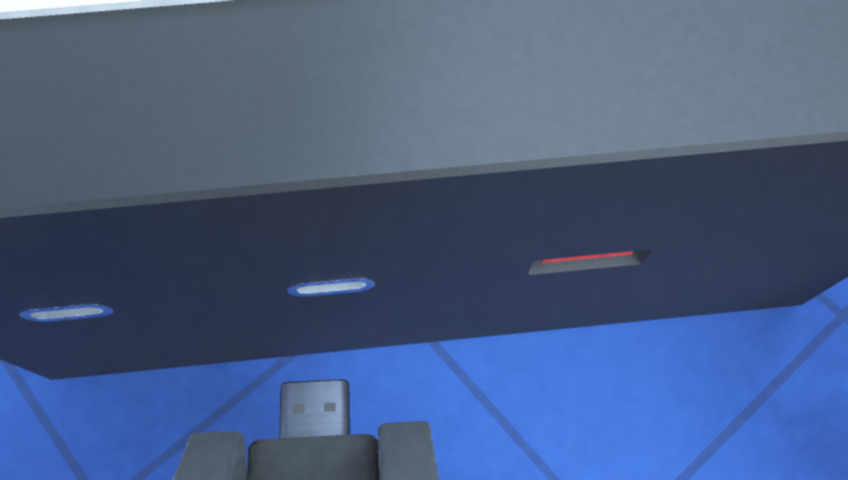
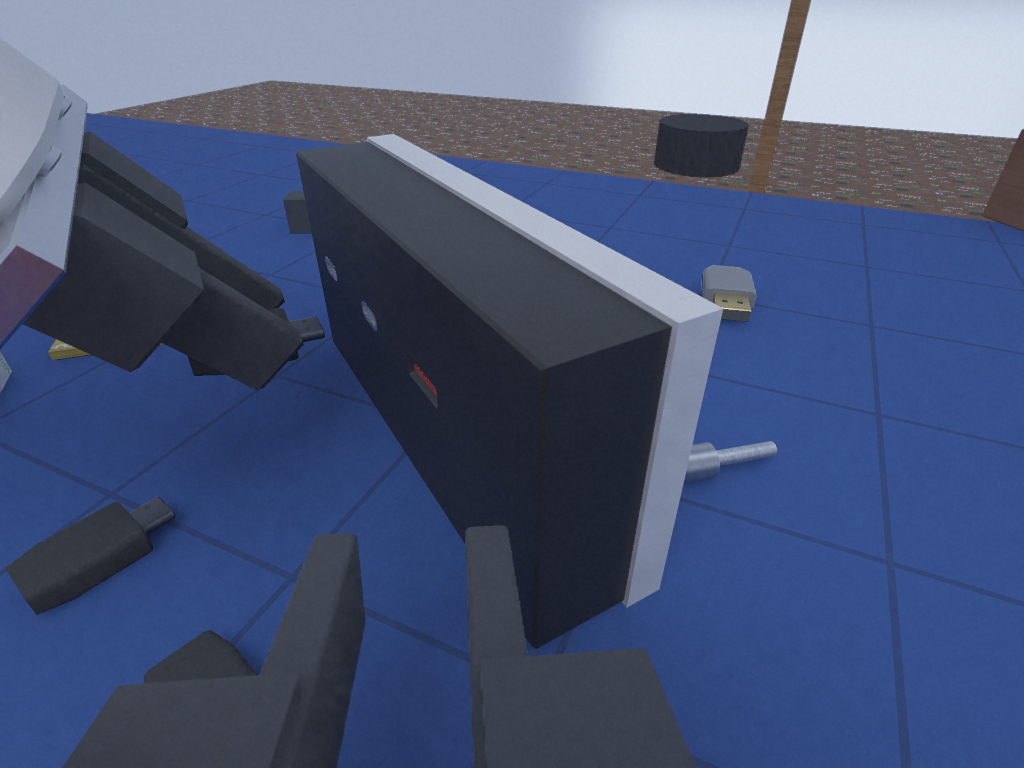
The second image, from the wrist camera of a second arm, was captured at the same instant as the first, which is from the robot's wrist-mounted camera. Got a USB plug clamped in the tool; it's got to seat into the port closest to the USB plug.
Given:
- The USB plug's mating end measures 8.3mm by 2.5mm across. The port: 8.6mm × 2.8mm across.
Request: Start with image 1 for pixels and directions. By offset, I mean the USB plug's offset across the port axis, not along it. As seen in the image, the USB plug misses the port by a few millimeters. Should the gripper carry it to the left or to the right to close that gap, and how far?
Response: To the right, 2.6 mm
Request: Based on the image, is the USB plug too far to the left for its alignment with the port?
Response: Yes
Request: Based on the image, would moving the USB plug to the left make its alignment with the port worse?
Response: Yes
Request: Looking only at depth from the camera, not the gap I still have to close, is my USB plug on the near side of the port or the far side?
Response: It's on the far side.
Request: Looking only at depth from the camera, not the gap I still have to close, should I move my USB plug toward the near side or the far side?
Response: Toward the near side.
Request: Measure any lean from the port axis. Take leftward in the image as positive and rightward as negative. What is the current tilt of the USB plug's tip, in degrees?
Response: -2°
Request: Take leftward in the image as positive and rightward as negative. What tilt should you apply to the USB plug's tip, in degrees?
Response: 2°
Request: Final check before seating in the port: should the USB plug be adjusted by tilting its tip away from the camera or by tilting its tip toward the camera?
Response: It should be adjusted by tilting its tip 2° toward the camera.
